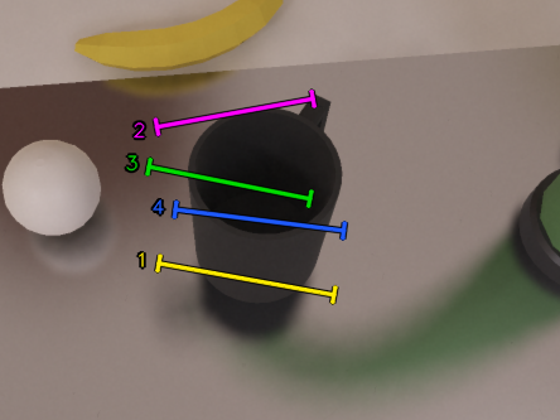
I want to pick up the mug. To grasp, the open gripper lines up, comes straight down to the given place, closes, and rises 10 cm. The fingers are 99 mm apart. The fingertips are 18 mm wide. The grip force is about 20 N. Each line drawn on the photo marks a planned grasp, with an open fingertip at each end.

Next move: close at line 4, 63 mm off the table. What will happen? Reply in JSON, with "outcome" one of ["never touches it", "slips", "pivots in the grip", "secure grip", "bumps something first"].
{"outcome": "secure grip"}
